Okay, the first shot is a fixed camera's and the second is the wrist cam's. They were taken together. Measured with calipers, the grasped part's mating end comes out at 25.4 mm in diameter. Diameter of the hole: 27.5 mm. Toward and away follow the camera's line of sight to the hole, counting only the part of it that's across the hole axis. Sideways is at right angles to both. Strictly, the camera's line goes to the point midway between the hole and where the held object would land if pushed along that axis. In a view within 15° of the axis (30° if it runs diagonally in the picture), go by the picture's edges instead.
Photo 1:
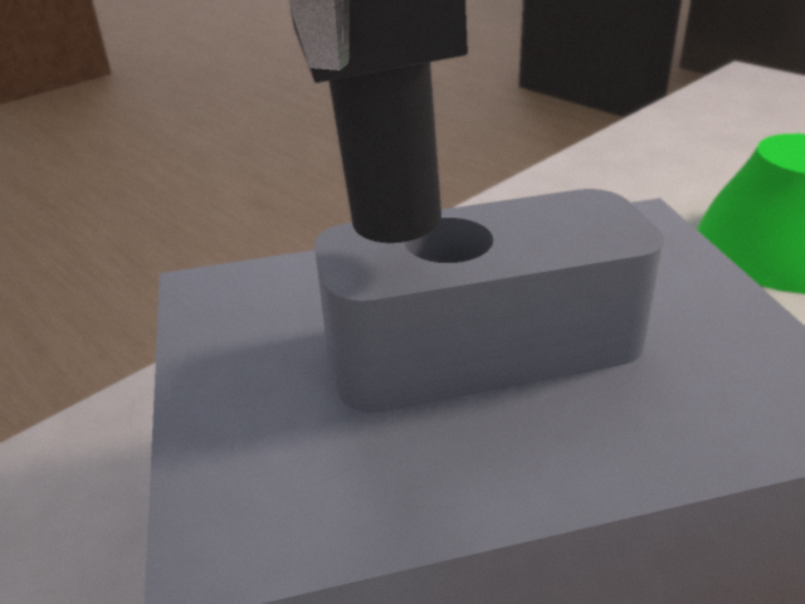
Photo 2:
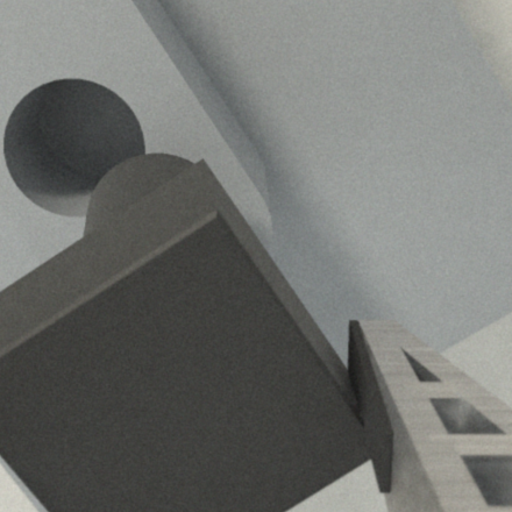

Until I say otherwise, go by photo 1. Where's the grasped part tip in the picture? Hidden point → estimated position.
(396,216)
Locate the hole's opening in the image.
(448,239)
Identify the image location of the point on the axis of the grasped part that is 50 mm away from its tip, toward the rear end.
(376,42)
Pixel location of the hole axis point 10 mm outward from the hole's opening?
(448,210)
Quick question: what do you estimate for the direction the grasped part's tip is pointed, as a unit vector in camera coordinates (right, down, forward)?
[0.08, 0.76, 0.64]
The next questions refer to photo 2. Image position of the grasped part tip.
(157,221)
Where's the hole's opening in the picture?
(74,149)
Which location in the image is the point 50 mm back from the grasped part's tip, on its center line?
(165,336)
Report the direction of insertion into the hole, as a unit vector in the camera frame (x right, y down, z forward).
[0.00, -0.26, 0.96]
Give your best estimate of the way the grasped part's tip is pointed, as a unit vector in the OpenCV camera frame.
[-0.10, -0.29, 0.95]
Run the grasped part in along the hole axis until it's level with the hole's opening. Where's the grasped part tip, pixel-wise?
(163,199)
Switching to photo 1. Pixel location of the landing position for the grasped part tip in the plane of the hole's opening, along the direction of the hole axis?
(398,262)
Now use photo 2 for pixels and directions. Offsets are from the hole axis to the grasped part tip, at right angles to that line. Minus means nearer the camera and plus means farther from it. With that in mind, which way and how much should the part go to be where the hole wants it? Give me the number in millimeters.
-1.3 mm
